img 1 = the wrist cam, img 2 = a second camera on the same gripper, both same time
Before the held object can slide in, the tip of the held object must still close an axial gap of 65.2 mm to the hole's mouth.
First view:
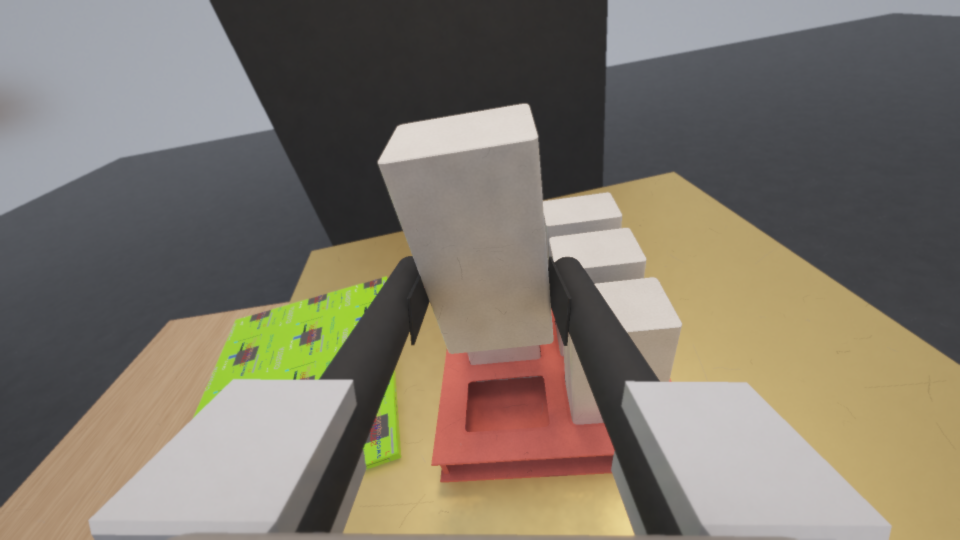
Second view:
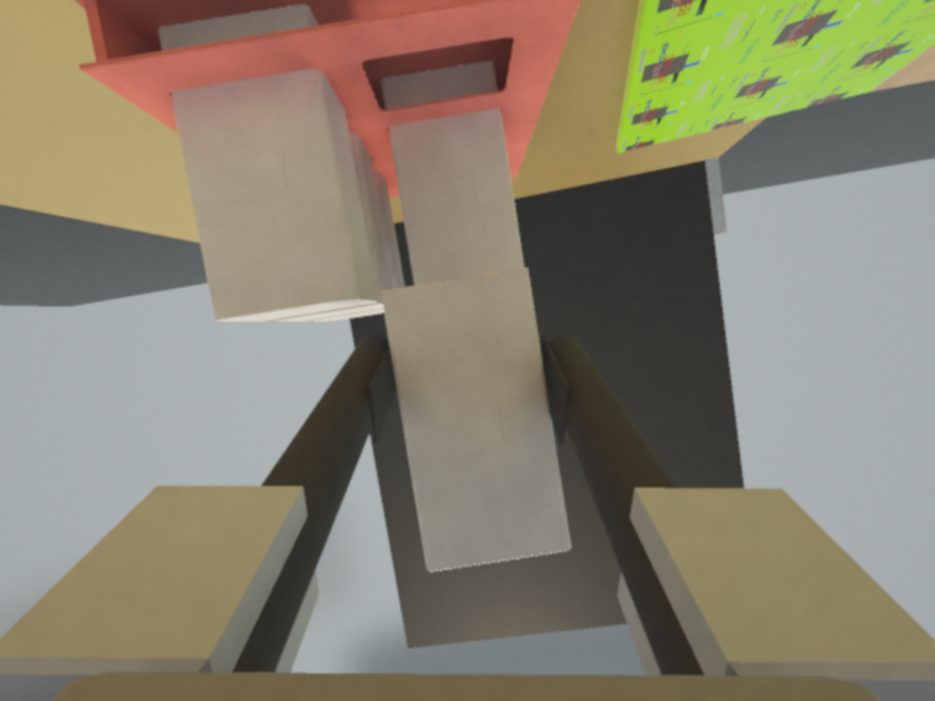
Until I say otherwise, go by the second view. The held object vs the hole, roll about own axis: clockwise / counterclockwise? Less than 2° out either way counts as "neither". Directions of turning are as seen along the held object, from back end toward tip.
neither
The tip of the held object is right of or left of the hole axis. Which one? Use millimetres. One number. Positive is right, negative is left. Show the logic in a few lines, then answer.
Tip at [455, 285], hole at [440, 80]
Gap along the axis ≈ 65.2 mm
Pushed straight in, it lands at [422, 80]
Its miss has a component of 17.6 px left
Scale that way ≈ 3.14 px/mm
Offset = 17.6 / 3.14 = 5.6 mm
Final answer: -5.6
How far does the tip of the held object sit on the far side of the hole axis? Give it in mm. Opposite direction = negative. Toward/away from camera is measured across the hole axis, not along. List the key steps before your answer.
The second view: tip at [455, 285], hole at [440, 80]
The first view: tip at [499, 321], hole at [505, 401]
Let g be the gap along the axis, d the offset away from the second view's camera, and s the offset to the right in the second view
s ≈ -5.6 mm
In the second view it looks 56.9 mm out along the axis: 0.89 g + 0.46 d + 0.01 s = 56.9
In the first view it looks 33.1 mm out along the axis: 0.55 g + 0.82 d + 0.14 s = 33.1
Solving: g = 65.3 mm, d = -2.5 mm
Final answer: -2.5
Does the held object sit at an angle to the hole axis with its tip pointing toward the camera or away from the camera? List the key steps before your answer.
If it were straight, the held object would be seen about 85° from end-on
It's seen about 83° from end-on
Its back end leans 85 - 83 = 2° toward the camera, so its tip points away from the camera
Final answer: Away
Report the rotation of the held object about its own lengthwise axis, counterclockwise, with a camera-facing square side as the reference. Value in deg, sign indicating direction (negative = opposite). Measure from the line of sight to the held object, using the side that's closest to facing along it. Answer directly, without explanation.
1
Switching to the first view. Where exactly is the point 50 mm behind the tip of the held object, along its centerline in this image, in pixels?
[479, 227]
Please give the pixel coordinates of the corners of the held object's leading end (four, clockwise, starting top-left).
[453, 301], [545, 291], [554, 343], [447, 354]
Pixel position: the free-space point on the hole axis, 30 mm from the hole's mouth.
[498, 367]
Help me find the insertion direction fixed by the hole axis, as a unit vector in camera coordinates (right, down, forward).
[0.16, 0.78, 0.60]
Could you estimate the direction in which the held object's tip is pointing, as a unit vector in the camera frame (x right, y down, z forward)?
[0.16, 0.76, 0.63]
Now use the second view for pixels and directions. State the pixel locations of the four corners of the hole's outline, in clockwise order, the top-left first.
[360, 63], [515, 38], [505, 94], [381, 114]
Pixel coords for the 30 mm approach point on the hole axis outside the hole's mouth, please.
[455, 175]
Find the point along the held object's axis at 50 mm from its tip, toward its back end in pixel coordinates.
[479, 435]
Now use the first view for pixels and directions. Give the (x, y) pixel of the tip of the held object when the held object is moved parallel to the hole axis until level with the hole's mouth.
[516, 404]
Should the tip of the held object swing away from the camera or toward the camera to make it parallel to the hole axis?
Toward
